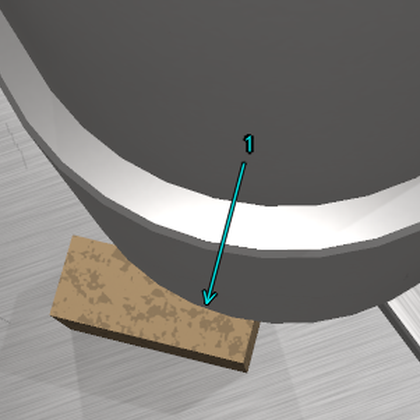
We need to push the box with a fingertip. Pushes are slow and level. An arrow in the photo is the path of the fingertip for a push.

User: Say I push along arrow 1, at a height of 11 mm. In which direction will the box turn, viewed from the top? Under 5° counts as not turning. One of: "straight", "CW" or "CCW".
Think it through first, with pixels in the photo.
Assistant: The push goes from (243, 163) to (206, 303).
In the photo, it goes mostly down.
The center of mass is at (163, 306).
The push's line passes right of the center of mass.
Pushing down, right of the center of mass, turns it clockwise.
Answer: CW
